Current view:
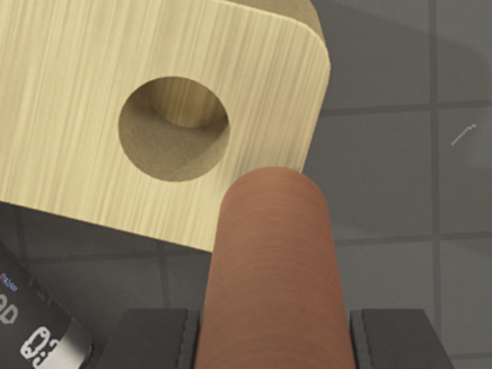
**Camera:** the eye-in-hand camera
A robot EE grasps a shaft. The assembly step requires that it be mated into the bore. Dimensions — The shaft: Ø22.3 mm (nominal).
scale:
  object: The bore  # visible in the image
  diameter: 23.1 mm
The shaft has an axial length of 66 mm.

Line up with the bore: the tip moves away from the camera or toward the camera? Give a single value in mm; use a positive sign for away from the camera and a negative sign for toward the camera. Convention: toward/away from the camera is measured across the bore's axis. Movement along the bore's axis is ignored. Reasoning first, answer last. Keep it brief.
Tip at (273, 215), bore at (174, 130)
Gap along the axis ≈ 5.7 mm
Pushed straight in, it lands at (273, 203)
Its miss has a component of 56.9 px away from the camera
Scale that way ≈ 4.48 px/mm
Offset = 56.9 / 4.48 = 12.7 mm
Final answer: -12.7
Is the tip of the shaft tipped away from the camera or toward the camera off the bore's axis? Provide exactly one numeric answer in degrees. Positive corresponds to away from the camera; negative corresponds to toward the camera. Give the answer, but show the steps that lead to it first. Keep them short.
If it were straight, the shaft would be seen about 27° from end-on
It's seen about 25° from end-on
Its rear end leans 27 - 25 = 2° toward the camera, so its tip points away from the camera
Final answer: 2
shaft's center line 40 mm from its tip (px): (274, 331)
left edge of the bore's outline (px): (118, 121)
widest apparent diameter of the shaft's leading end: 98 px
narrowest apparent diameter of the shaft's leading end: 91 px
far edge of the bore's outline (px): (166, 181)
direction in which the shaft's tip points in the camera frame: [0.00, -0.20, 0.98]
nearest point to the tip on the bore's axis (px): (170, 140)
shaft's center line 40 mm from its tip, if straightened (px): (273, 338)
